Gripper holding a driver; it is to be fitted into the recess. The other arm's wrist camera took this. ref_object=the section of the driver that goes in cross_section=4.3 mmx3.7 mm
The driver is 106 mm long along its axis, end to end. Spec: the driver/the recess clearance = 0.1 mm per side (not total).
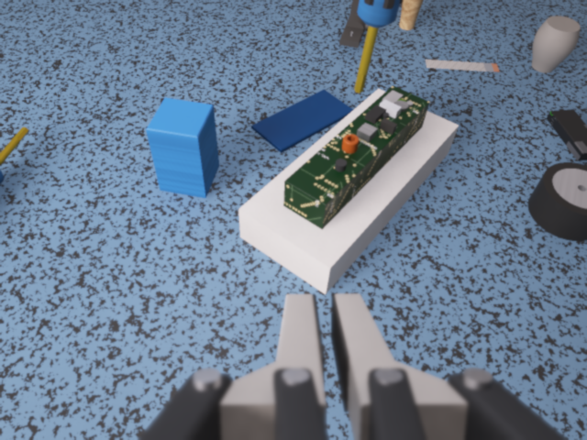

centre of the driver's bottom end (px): (358, 90)
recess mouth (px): (351, 138)
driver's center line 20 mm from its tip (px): (367, 52)
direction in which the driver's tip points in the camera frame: [-0.08, 0.62, 0.78]
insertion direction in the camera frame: [-0.03, 0.64, 0.77]
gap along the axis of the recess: 23.7 mm
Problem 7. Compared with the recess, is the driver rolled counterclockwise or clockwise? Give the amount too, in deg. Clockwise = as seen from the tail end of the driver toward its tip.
Hard to tell from this view: somewhere between 13 degrees clockwise and 28 degrees counterclockwise. A closer look or another angle would help.
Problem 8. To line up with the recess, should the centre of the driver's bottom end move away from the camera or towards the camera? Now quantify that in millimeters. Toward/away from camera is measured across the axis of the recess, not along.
5.9 mm towards
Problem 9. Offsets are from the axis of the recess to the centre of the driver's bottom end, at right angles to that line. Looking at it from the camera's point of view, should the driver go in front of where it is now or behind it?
front
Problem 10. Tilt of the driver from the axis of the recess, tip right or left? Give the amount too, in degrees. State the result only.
3 degrees left
